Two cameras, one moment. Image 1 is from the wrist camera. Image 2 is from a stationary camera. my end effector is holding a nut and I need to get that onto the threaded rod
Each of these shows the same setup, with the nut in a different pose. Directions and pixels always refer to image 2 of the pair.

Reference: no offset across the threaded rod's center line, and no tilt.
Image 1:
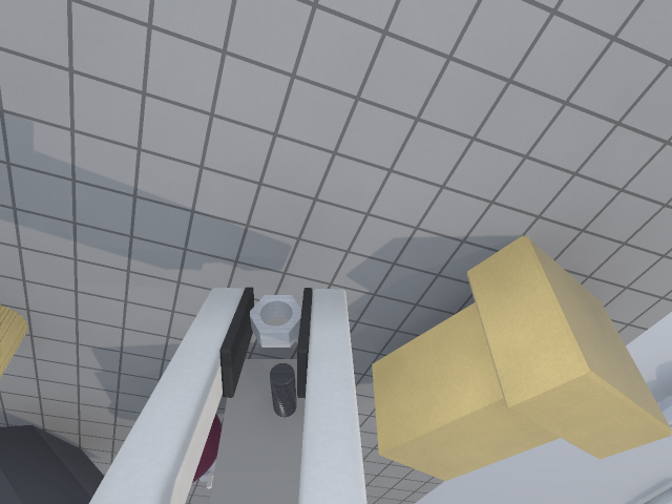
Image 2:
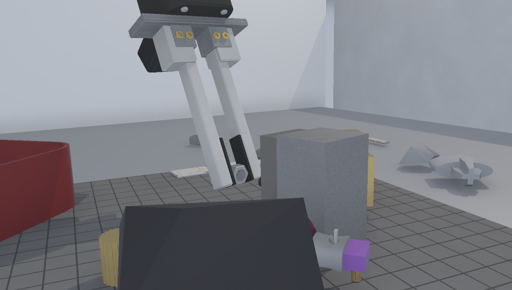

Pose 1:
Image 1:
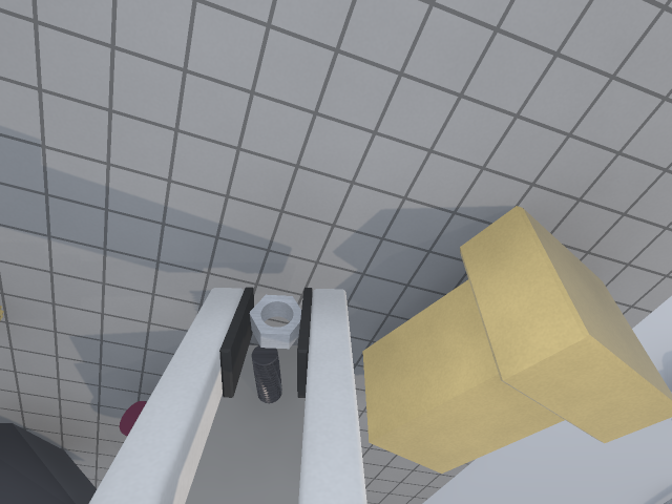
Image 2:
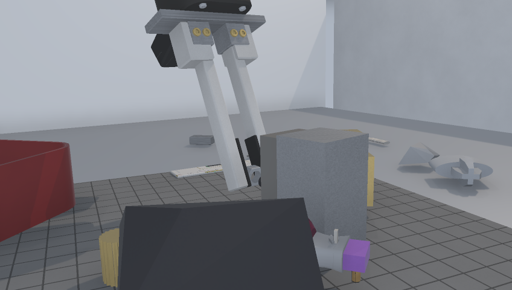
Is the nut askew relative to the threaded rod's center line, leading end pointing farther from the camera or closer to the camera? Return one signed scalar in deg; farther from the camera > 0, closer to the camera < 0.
-3
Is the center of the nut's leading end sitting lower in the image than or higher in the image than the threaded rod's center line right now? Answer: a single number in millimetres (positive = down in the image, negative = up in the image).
-1.6
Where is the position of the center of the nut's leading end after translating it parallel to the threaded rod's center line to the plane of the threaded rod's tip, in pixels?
[267, 179]
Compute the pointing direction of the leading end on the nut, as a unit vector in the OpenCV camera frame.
[0.61, 0.20, -0.77]

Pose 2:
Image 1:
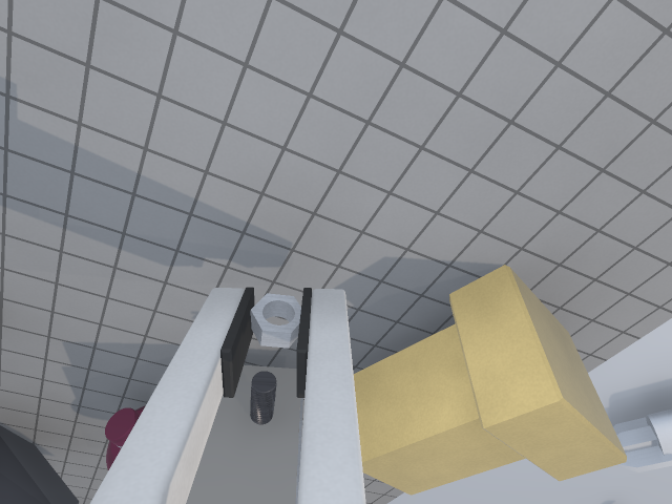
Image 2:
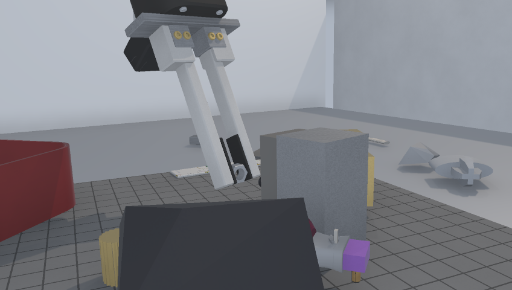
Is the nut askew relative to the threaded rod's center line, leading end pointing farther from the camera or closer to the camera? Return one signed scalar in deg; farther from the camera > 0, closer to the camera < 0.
-2
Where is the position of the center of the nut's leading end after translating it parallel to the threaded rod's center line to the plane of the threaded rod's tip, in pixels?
[265, 181]
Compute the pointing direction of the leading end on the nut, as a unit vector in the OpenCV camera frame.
[0.65, 0.12, -0.75]

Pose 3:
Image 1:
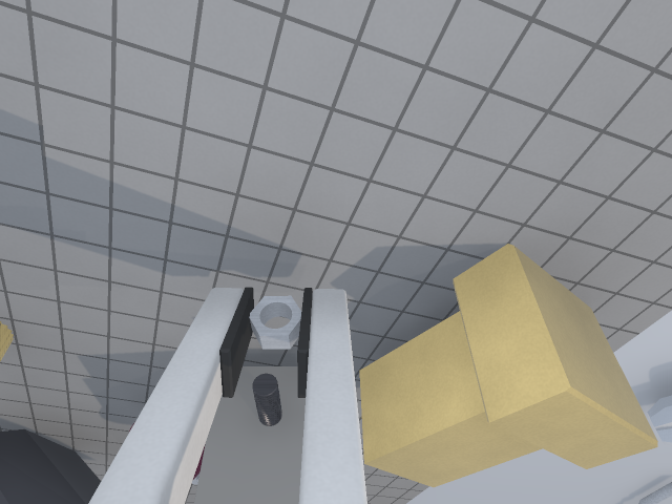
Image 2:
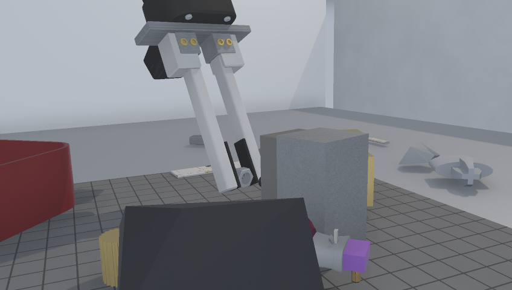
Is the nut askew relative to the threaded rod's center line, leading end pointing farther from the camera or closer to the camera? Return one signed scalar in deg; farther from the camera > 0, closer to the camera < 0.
+2
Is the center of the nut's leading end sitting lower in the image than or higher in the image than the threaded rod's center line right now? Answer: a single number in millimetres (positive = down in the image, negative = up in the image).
+1.2
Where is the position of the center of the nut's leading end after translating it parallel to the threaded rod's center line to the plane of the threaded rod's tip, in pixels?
[268, 184]
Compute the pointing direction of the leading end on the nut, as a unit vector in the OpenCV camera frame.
[0.68, 0.16, -0.71]

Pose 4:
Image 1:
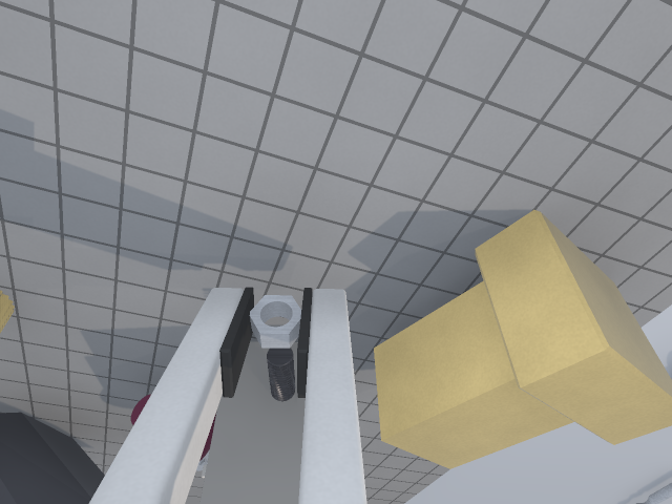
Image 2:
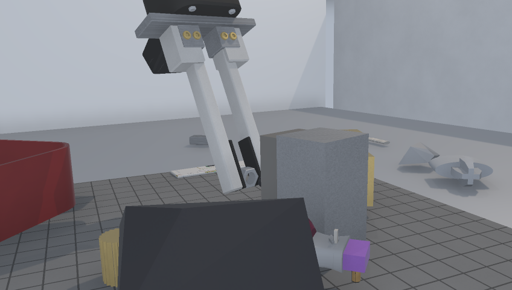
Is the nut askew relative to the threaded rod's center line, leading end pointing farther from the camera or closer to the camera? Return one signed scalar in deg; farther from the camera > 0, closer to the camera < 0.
0
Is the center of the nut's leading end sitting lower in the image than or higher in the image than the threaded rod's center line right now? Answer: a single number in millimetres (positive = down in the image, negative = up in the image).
+0.3
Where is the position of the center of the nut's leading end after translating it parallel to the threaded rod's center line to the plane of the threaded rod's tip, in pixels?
[262, 181]
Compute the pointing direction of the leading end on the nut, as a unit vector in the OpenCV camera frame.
[0.66, 0.14, -0.74]

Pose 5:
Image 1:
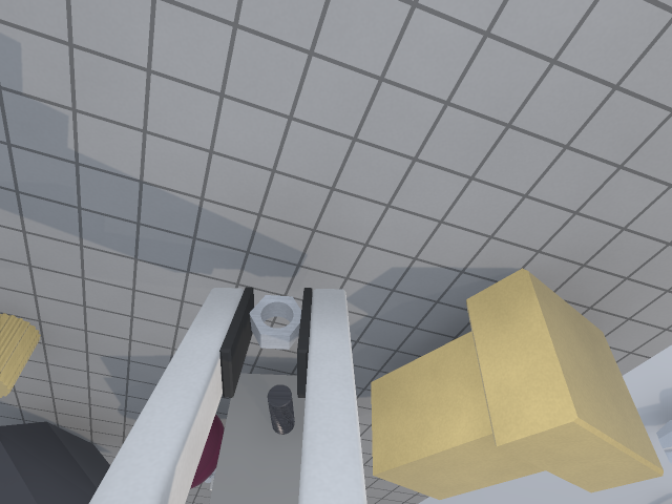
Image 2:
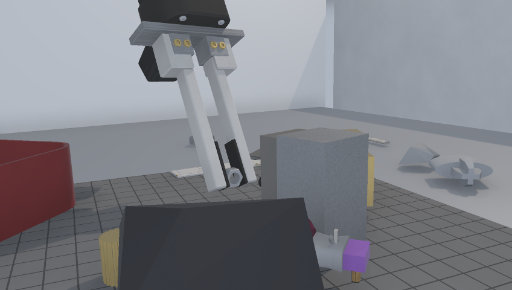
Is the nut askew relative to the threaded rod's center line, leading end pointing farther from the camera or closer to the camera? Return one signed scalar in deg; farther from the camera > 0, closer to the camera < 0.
-4
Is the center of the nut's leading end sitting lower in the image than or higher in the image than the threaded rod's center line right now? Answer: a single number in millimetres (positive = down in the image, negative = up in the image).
+3.3
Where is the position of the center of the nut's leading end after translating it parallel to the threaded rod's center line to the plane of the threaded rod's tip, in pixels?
[263, 186]
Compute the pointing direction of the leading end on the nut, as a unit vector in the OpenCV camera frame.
[0.60, 0.15, -0.79]
